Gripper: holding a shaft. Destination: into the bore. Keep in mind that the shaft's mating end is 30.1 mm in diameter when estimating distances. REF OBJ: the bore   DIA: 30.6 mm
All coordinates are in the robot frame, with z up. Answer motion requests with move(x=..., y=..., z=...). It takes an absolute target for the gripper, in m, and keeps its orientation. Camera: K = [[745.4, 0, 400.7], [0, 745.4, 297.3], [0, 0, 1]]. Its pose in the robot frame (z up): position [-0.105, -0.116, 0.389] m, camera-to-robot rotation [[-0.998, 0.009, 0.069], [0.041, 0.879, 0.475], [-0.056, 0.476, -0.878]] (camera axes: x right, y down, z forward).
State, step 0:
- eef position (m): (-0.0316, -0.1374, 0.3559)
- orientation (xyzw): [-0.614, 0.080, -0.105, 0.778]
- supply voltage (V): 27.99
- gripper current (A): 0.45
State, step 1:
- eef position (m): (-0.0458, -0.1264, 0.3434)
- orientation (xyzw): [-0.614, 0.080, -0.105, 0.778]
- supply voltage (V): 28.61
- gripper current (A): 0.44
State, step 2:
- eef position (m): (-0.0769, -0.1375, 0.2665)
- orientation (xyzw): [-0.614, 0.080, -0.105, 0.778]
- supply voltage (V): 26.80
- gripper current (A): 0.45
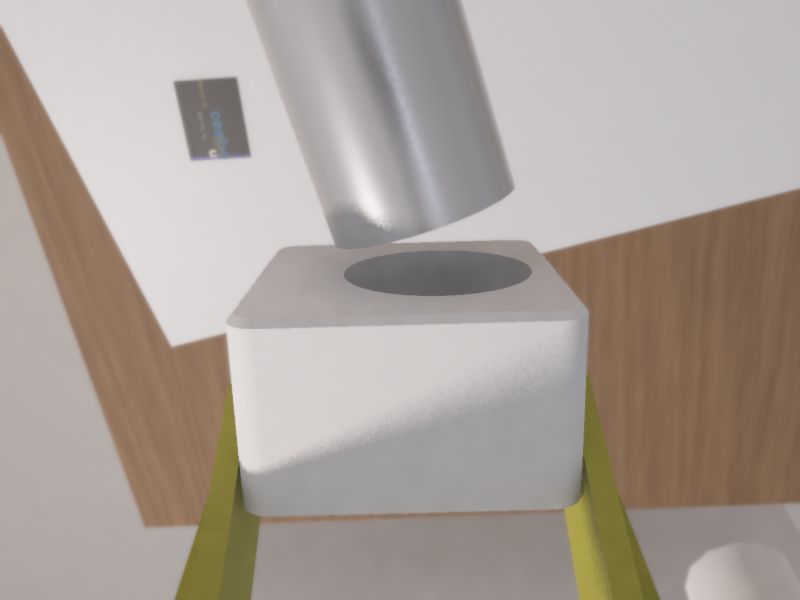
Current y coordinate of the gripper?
-0.1375
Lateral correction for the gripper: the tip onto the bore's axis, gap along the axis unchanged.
move(x=-0.0789, y=-0.1374, z=0.2660)
